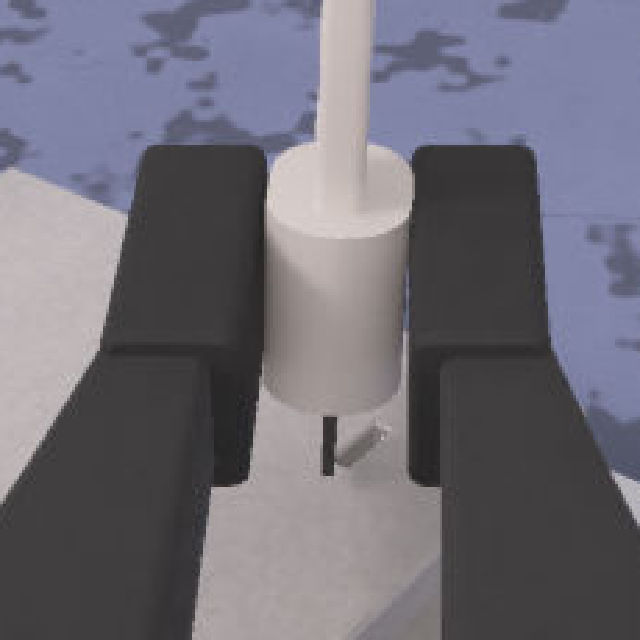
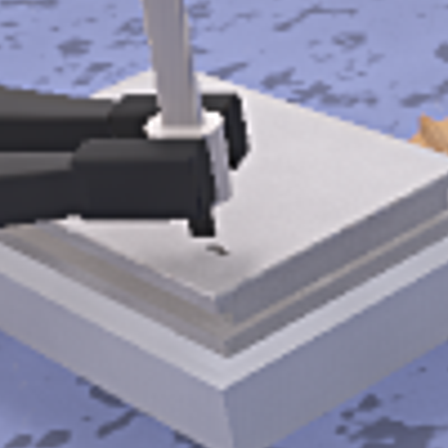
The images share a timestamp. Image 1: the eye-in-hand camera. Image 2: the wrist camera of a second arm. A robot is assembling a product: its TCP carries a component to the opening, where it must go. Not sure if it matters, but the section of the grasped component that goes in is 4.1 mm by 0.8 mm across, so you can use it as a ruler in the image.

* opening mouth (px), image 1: (361, 443)
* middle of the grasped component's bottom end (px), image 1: (328, 456)
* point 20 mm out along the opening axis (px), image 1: (356, 177)
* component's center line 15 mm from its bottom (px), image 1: (337, 250)
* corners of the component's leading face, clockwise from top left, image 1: (324, 436), (336, 437), (333, 477), (320, 476)
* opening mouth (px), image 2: (218, 249)
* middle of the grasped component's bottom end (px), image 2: (203, 236)
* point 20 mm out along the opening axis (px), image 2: (194, 128)
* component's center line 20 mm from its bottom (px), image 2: (182, 119)
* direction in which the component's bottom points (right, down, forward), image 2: [0.07, 0.88, 0.48]
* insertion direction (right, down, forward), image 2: [0.11, 0.90, 0.42]
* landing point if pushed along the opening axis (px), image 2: (205, 243)
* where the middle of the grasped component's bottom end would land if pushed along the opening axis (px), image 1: (329, 471)
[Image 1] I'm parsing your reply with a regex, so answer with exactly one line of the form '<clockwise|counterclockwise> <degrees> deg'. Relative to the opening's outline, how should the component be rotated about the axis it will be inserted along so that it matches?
clockwise 34 deg
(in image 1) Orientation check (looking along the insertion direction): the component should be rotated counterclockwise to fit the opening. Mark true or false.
False
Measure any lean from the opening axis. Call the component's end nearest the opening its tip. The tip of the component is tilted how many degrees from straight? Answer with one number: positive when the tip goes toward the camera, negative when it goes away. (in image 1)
+2°
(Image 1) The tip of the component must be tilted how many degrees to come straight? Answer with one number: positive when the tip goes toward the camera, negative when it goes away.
-2°
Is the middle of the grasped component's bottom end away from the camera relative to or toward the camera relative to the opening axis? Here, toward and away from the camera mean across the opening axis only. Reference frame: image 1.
toward
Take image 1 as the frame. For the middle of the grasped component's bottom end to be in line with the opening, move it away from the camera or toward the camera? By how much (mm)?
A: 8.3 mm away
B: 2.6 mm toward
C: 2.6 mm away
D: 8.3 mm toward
C
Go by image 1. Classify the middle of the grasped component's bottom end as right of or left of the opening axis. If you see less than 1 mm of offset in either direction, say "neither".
left
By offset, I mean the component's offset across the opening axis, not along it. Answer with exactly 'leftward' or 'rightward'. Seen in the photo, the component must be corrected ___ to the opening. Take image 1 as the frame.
rightward
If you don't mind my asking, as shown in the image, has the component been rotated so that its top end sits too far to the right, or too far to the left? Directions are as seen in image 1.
Its top end sits 3° too far to the right.
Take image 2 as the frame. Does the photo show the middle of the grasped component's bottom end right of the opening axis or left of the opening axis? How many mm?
1.7 mm left
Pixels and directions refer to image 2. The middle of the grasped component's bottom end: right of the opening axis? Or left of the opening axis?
left
